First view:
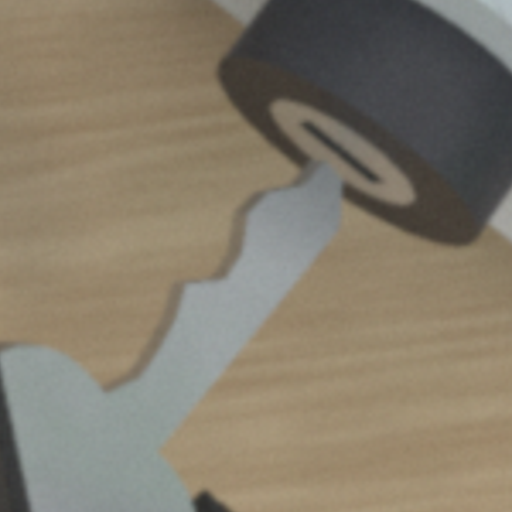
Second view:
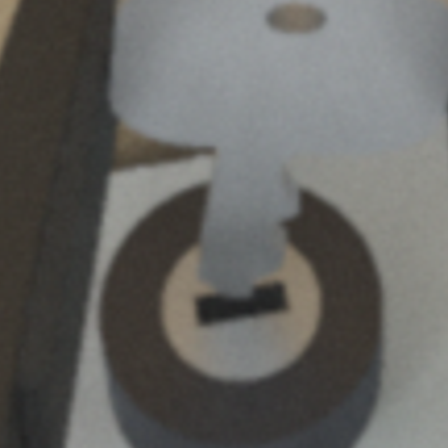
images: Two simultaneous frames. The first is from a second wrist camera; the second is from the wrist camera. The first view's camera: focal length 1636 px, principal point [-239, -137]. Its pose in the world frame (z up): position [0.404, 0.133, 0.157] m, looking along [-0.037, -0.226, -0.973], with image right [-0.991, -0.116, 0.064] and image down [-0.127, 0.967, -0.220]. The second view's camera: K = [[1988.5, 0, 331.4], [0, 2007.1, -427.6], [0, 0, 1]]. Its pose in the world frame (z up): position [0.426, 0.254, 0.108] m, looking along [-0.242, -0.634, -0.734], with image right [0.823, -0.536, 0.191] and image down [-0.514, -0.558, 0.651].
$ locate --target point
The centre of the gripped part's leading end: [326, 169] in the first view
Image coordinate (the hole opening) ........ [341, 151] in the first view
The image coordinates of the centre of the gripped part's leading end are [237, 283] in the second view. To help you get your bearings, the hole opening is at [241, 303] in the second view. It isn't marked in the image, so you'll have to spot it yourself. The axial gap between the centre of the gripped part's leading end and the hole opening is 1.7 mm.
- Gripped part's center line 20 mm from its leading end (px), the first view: [176, 349]
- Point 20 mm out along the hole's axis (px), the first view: [198, 348]
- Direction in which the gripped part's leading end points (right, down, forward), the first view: [0.70, -0.64, 0.32]
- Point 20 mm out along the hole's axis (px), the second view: [233, 169]
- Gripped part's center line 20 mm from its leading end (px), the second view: [260, 174]
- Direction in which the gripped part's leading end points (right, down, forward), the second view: [-0.12, 0.67, 0.73]
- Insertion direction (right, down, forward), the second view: [0.00, 0.75, 0.66]
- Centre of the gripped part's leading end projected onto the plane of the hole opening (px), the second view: [238, 294]
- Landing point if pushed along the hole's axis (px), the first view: [338, 153]
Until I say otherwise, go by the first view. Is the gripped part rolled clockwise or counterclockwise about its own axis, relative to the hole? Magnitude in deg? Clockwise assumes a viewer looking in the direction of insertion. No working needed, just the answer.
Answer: 11.0° clockwise
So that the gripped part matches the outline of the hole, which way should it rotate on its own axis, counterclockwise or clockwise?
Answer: Counterclockwise
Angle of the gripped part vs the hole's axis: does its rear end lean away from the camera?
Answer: No
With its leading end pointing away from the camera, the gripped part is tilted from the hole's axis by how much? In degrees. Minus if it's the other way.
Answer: 8.6
